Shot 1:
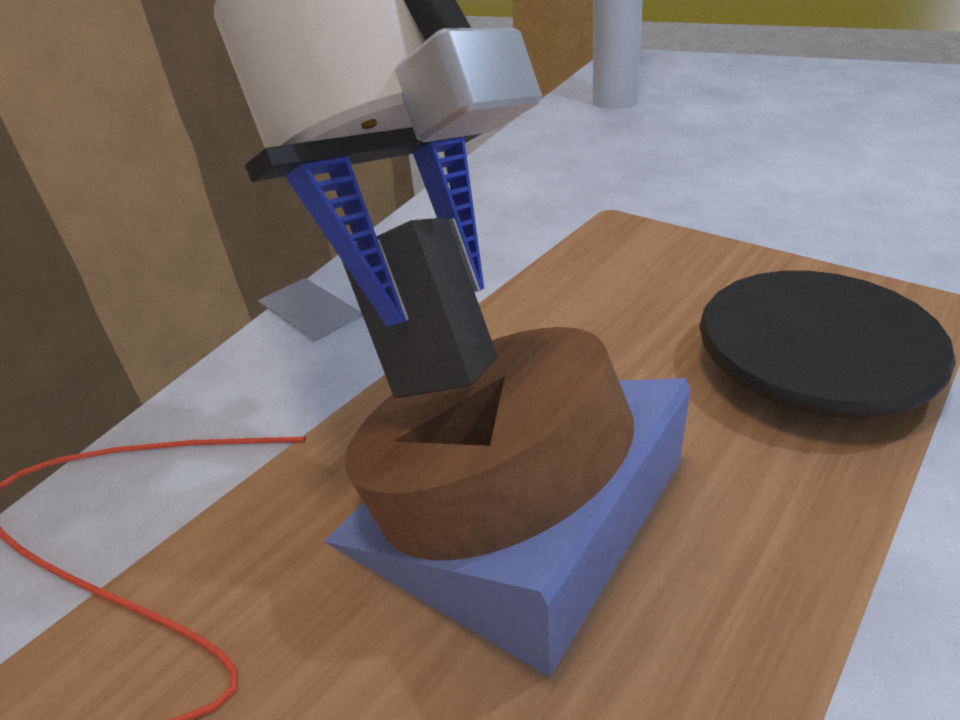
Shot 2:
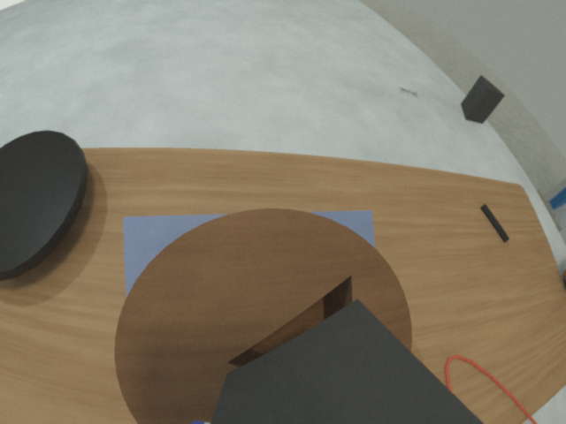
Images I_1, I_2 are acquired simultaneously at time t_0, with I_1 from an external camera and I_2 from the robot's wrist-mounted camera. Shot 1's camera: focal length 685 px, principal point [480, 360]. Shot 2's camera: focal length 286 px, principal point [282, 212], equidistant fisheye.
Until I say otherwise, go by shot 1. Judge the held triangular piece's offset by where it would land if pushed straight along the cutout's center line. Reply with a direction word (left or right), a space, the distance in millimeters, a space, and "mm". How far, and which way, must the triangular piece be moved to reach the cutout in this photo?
left 4 mm

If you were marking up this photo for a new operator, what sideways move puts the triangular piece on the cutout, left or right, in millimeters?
Left, 4 mm

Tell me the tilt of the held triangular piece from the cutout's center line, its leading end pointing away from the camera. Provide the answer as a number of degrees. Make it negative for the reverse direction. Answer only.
-13

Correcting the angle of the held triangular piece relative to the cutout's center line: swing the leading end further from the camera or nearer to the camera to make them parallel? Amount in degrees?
Further, 13°

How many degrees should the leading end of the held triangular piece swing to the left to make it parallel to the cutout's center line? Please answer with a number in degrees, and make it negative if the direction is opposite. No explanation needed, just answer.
-7

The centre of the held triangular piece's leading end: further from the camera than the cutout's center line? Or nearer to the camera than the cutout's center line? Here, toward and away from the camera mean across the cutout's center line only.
Further

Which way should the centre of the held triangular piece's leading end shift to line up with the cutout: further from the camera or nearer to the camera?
Nearer
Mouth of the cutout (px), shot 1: [461, 419]
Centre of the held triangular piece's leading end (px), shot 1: [454, 380]
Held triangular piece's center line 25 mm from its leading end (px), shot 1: [430, 314]
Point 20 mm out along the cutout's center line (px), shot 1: [438, 372]
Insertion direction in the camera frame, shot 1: [0.40, 0.84, 0.35]
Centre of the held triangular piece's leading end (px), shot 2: [313, 369]
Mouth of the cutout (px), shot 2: [314, 351]
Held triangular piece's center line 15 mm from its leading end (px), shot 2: [320, 399]
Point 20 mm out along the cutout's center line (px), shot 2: [339, 374]
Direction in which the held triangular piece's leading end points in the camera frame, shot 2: [-0.02, 0.02, 1.00]
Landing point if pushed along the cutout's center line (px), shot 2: [299, 354]
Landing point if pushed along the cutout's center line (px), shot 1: [469, 410]

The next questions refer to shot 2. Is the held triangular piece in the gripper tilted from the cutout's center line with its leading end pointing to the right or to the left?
Right

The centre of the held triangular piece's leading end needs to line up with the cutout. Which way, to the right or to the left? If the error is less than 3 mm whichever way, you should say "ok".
Right

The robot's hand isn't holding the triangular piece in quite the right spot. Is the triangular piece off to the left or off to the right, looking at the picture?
It's off to the left.

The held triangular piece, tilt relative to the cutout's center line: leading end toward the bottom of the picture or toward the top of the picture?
Up

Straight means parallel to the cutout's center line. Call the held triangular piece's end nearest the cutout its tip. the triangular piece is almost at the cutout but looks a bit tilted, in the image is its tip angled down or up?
its tip is angled up.
